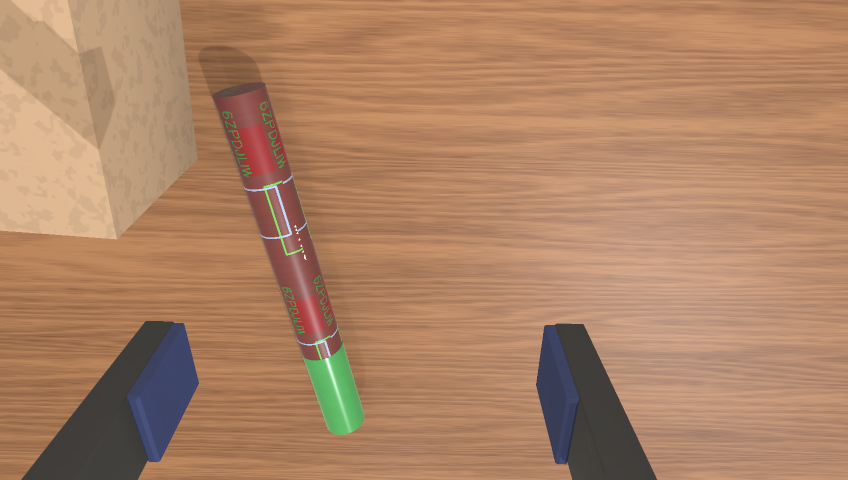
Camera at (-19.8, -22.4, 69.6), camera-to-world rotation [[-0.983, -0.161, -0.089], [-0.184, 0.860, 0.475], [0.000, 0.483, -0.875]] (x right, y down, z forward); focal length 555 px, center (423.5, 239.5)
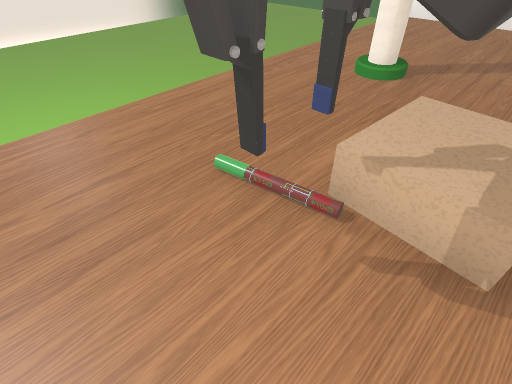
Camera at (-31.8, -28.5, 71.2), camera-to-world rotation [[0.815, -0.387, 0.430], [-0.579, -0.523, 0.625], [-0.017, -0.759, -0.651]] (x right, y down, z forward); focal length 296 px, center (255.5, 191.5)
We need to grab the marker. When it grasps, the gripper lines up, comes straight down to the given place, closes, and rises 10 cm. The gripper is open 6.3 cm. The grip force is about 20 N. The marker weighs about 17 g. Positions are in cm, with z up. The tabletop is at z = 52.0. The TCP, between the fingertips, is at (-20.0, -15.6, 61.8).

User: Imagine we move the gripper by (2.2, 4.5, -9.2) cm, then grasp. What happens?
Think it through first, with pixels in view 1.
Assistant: Open fingertips: (226, 271) and (400, 272)
Their height above the table: 0.6 cm
Way in: clear.
The fingers overlap it by 1.0 cm from their tips.
Width at the pads: 1.7 cm
Once gripped, the pads press on it head-on.
Weight: about 17 g
Center of mass: (301, 282), 0.4 cm horizontally from the middle of where it's gripped
The pads can hold that.
Answer: It's held firmly, and lifts cleanly.

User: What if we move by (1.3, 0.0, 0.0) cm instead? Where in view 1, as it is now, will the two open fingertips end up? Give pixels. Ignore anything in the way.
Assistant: (117, 342) and (468, 344)

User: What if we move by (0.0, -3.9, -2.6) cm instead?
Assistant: (240, 104) and (571, 107)

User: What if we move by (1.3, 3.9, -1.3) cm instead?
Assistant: (160, 434) and (430, 436)

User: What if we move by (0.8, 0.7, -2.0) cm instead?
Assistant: (188, 310) and (478, 312)

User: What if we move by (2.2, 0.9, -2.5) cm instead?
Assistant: (133, 296) and (413, 298)

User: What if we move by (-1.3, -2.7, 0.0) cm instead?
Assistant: (272, 237) and (663, 240)

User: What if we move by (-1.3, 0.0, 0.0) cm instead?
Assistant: (266, 361) and (609, 363)
